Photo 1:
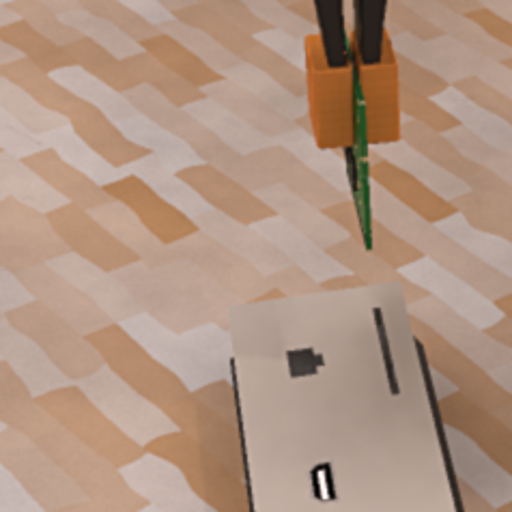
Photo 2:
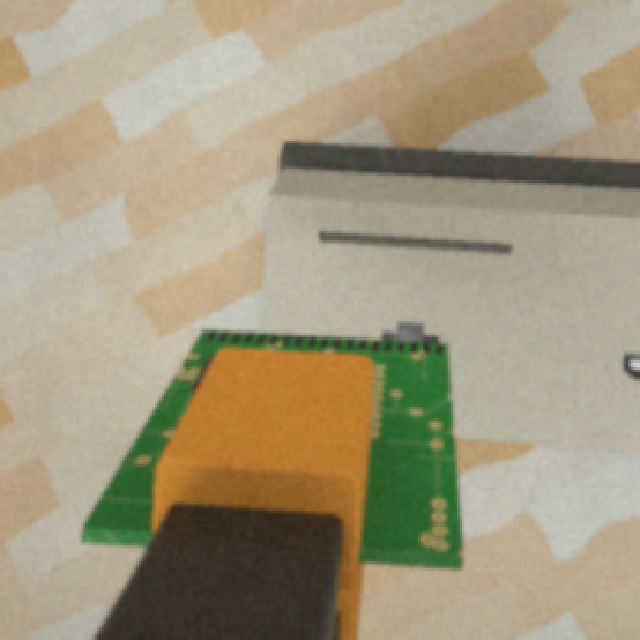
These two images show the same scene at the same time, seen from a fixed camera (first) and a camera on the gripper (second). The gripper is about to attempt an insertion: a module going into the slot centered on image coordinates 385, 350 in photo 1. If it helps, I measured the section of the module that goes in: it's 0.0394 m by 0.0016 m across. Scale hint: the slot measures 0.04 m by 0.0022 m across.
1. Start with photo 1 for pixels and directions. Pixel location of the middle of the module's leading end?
(359,210)
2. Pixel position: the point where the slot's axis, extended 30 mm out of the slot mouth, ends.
(375,257)
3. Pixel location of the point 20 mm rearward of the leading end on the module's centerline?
(355,145)
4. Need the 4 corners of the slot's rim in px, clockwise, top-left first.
(372,308), (380,307), (399,393), (391,395)
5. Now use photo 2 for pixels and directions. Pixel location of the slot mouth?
(414,242)
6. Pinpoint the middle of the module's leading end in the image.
(324,340)
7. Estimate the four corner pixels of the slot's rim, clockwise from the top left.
(319,231), (512,243), (512,254), (318,241)
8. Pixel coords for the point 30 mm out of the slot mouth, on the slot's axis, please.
(413,315)
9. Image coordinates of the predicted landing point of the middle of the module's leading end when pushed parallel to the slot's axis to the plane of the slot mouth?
(346,248)
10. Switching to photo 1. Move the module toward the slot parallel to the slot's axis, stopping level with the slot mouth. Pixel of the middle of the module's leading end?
(371,321)
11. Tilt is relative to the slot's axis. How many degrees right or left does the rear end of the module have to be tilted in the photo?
3° left.
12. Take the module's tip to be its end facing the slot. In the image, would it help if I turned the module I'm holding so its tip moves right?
Yes
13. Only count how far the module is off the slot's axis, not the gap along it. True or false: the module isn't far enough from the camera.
False
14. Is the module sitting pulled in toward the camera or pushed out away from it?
Pushed out away from the camera, 13.9 mm.
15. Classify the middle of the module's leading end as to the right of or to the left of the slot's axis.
left
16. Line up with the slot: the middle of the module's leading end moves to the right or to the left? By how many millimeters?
3.0 mm right
